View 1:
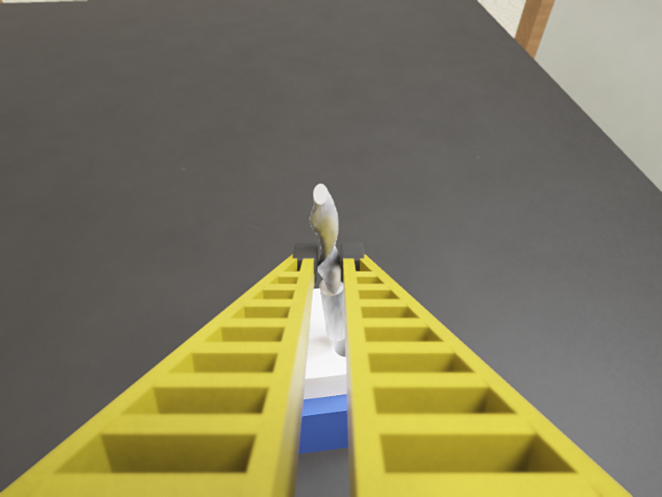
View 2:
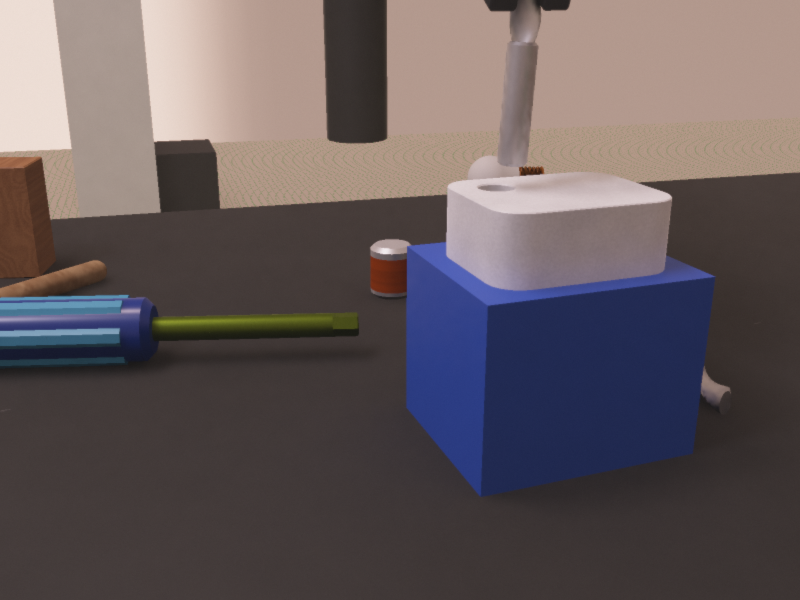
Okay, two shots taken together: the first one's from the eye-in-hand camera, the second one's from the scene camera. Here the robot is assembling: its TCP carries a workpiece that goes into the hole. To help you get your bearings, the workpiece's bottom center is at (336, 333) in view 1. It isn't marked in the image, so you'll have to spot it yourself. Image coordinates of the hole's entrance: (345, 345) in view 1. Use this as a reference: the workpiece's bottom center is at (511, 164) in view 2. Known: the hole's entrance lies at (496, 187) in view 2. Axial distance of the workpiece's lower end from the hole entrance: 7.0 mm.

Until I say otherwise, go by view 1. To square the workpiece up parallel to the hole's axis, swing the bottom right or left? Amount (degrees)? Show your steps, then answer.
Bottom at (336, 333)
50 mm back along its center line: (328, 258)
If it were straight, that would be at (335, 257)
The difference has a component of 7.4 px left
At about 2.96 px/mm, that's 7.4 / 2.96 = 2.5 mm
Its upper end leans asin(2.5 / 50) = 3° that way, so its bottom points right
So: Left, 3°

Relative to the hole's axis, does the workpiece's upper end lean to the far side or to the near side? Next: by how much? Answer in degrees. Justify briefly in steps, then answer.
If it were straight, the workpiece would be seen about 30° from end-on
It's seen about 30° from end-on
Its upper end leans 30 - 30 = 0°
So: 0°

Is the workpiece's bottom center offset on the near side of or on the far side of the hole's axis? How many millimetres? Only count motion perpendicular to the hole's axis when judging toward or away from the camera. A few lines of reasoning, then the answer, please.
View 1: bottom at (336, 333), hole at (345, 345)
View 2: bottom at (511, 164), hole at (496, 187)
Let g be the gap along the axis, d the offset away from view 1's camera, and s the offset to the right in view 1
s ≈ -3.9 mm
In view 1 it looks 5.0 mm out along the axis: 0.47 g + 0.88 d + 0.02 s = 5.0
In view 2 it looks 6.7 mm out along the axis: 0.98 g - 0.2 d - 0.07 s = 6.7
Solving: g = 7.0 mm, d = 2.0 mm
So: Far side, 2.0 mm

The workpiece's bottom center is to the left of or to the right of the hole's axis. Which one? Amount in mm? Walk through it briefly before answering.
Bottom at (336, 333), hole at (345, 345)
Gap along the axis ≈ 7.0 mm
Pushed straight in, it lands at (337, 341)
Its miss has a component of 8.7 px left
Scale that way ≈ 2.25 px/mm
Offset = 8.7 / 2.25 = 3.9 mm
So: Left, 3.9 mm
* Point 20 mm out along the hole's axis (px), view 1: (346, 321)
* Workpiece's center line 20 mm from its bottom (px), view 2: (518, 96)
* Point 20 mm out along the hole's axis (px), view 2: (498, 120)
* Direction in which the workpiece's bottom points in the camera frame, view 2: [-0.05, 0.95, 0.32]
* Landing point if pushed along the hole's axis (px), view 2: (510, 188)
